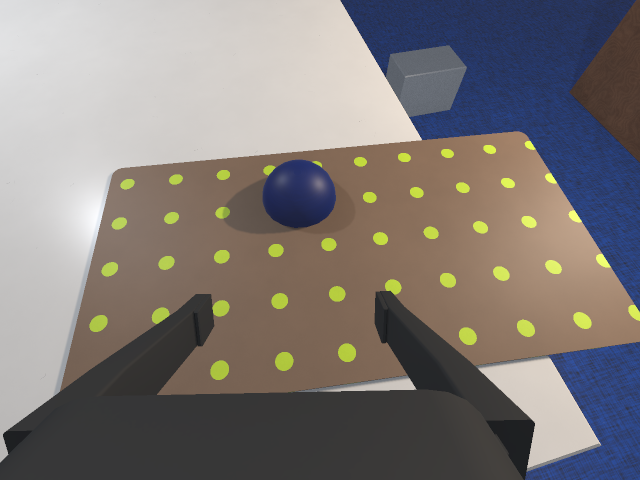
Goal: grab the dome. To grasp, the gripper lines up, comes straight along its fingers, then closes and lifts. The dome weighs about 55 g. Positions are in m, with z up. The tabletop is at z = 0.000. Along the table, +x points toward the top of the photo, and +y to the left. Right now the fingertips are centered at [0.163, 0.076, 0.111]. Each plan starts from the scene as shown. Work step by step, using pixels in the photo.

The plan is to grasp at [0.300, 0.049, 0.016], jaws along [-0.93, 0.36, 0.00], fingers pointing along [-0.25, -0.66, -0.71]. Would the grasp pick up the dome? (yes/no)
Open fingertips: [321, 230] and [348, 170]
Their height above the table: 0.016 m
Way in: clear.
The fingers overlap it by 0.035 m from their tips.
They meet a corner or a slope.
That's too steep for friction to hold.
Answer: no

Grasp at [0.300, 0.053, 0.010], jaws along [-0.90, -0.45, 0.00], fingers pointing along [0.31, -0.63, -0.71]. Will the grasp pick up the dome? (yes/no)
Open fingertips: [313, 175] and [350, 232]
Their height above the table: 0.010 m
Way in: a finger hits the dome at [281, 170].
Answer: no

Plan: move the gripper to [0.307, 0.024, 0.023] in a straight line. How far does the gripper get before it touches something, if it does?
Path of the gripper's tip: [294, 308] to [363, 187]
Height above the table: 0.111 m to 0.023 m
After 0.164 m, a finger hits the dome at [311, 201].
Answer: About 0.164 m
